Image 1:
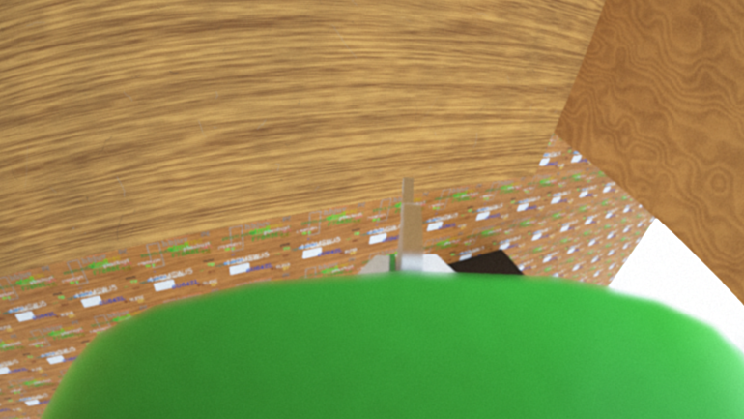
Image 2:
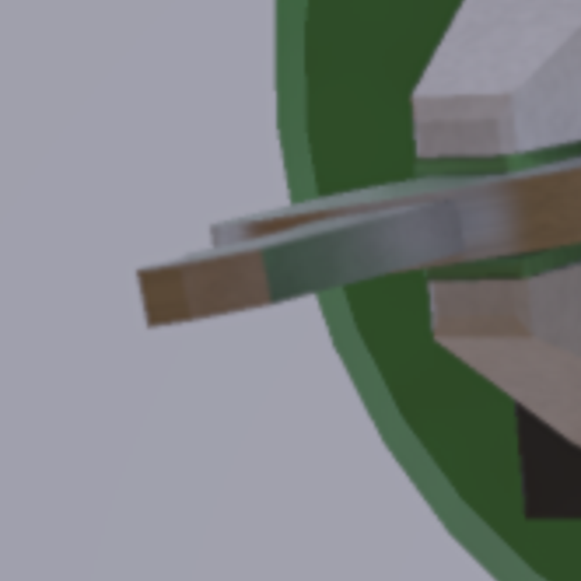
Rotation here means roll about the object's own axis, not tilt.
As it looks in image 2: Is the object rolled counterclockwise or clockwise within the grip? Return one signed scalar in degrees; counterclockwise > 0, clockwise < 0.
7
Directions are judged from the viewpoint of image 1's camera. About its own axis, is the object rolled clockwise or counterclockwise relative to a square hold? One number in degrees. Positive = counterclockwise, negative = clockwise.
-7
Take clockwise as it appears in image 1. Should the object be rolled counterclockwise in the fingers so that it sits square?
Yes
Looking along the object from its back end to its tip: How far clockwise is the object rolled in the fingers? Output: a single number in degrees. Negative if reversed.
7
